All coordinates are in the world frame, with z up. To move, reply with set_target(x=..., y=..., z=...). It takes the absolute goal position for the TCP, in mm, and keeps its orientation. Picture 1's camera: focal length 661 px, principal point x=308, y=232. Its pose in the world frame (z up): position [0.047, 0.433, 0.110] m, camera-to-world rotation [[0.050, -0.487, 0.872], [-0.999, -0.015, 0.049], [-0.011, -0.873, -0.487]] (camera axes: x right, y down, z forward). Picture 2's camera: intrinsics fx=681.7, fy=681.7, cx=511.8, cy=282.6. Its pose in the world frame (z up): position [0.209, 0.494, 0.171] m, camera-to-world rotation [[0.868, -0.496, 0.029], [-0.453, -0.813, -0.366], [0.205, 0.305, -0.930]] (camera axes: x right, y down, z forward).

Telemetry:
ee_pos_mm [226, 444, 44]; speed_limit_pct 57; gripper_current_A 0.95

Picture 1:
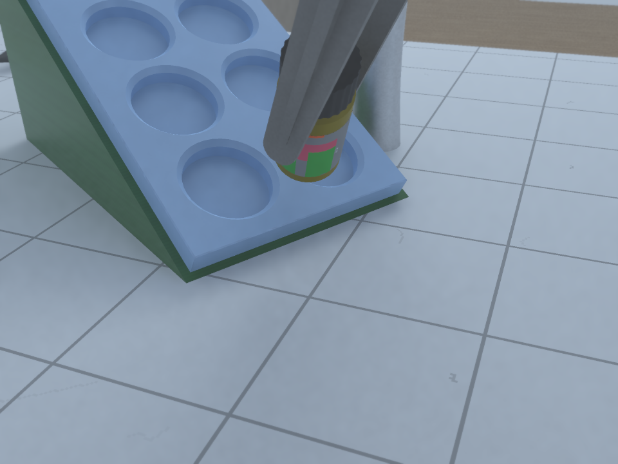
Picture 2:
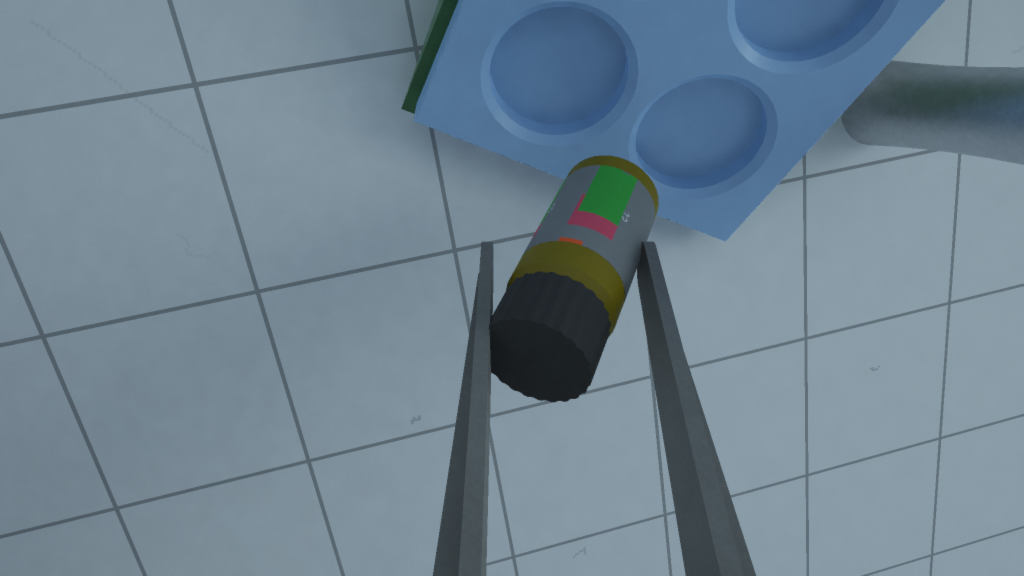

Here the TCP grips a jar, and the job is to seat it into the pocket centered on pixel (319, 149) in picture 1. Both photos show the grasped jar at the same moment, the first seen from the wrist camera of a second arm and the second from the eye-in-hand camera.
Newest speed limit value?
57%
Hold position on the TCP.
set_target(x=226, y=444, z=44)
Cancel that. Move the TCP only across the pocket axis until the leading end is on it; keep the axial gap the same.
set_target(x=246, y=436, z=50)
